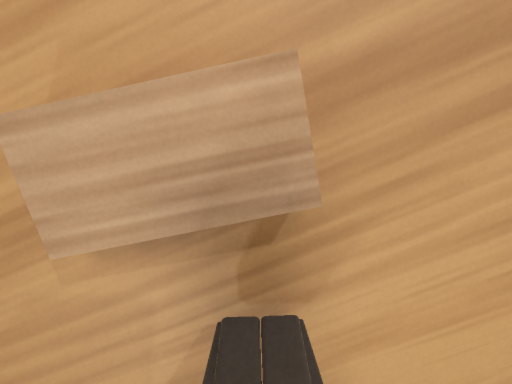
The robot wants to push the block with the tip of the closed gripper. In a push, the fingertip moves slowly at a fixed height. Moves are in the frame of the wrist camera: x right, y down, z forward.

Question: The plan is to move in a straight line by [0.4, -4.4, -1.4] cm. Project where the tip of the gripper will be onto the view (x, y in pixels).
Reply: [282, 139]

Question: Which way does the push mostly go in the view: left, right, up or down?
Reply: up

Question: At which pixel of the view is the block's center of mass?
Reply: [173, 153]

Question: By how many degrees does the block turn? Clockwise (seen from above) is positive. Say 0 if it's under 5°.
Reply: -36
